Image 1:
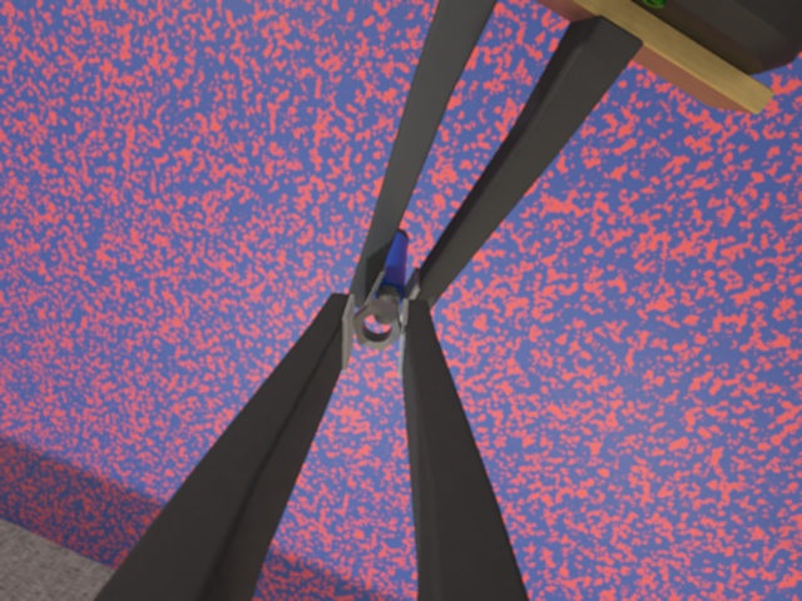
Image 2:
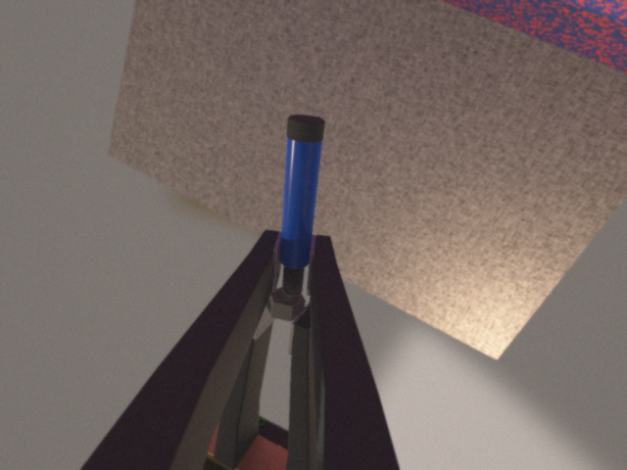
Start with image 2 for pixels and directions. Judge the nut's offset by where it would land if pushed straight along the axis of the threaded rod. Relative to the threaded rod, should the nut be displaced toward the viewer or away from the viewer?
Toward the viewer
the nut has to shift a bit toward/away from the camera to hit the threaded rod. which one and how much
toward, 0.8 mm
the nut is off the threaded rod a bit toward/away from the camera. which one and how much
away, 0.8 mm
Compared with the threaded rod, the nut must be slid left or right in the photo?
Right
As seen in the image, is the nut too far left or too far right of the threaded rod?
Too far left
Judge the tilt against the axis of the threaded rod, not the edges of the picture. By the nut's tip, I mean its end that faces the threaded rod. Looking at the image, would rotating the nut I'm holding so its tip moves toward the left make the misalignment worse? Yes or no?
No
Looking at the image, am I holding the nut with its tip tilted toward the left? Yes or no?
No
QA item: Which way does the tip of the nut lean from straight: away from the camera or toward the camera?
The tip leans 8° away from the camera.
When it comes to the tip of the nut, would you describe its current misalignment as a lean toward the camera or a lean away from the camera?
Away
